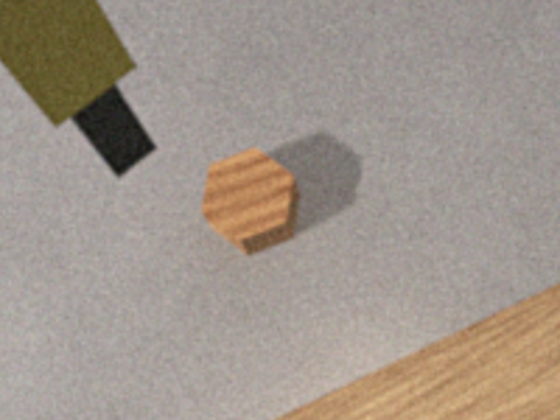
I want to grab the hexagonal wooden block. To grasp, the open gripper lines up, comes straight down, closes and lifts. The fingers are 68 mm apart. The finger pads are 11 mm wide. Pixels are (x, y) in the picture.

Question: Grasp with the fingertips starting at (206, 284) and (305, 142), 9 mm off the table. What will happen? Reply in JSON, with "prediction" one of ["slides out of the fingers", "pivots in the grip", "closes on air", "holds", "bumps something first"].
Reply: {"prediction": "holds"}
